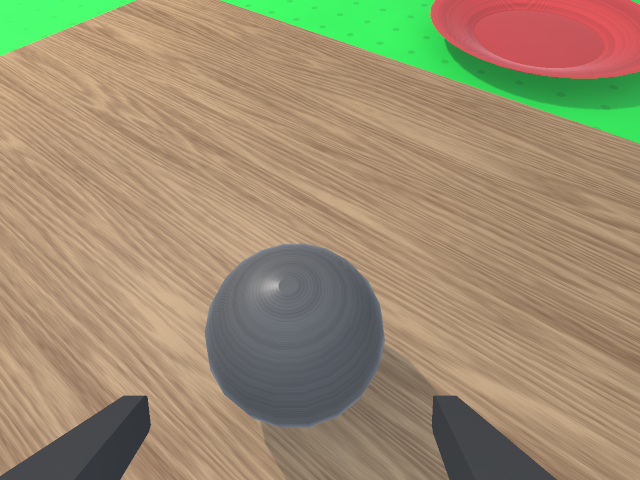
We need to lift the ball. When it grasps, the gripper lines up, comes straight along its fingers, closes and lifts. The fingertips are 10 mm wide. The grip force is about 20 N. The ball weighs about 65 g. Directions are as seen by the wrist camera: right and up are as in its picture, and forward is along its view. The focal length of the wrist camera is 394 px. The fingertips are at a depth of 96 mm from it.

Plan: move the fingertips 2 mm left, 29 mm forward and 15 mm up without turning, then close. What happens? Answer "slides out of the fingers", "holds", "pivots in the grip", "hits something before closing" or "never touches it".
holds
